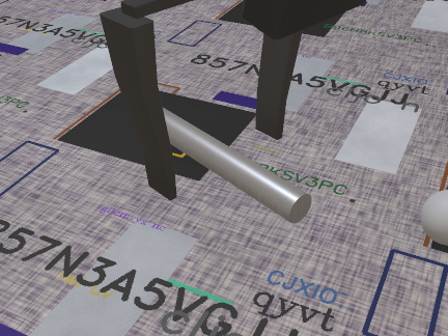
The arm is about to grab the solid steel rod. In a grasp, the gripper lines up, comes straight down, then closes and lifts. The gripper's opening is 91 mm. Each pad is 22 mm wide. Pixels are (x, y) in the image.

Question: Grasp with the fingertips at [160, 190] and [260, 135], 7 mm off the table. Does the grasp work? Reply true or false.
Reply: true
